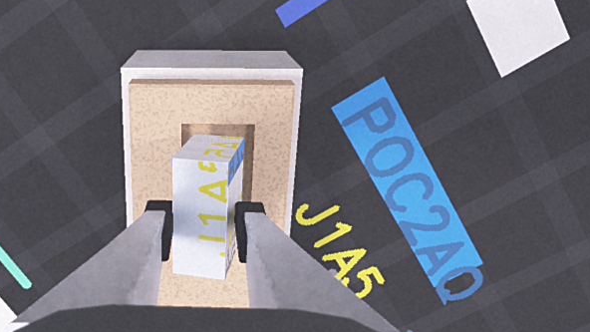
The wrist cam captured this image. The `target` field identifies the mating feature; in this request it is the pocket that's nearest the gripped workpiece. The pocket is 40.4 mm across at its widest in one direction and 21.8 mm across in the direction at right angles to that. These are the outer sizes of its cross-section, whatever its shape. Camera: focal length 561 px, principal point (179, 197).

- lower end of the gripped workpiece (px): (217, 189)
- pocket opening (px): (216, 187)
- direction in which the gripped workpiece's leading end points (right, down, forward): [0.26, -0.35, 0.90]
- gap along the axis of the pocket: 4.6 mm
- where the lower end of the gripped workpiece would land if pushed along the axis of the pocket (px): (217, 184)
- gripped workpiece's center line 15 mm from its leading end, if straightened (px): (218, 208)
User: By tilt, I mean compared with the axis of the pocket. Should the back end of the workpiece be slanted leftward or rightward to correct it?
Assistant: It should be slanted rightward.
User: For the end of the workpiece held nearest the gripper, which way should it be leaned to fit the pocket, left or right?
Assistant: right
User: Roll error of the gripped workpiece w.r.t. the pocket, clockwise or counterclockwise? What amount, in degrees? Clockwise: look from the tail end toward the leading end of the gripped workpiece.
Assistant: 0°
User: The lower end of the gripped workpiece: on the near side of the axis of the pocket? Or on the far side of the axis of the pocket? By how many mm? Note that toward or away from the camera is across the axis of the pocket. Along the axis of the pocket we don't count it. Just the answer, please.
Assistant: near side, 1.2 mm
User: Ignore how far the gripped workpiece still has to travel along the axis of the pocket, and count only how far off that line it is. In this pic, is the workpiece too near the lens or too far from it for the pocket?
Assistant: Too near
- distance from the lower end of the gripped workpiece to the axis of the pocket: 1.3 mm
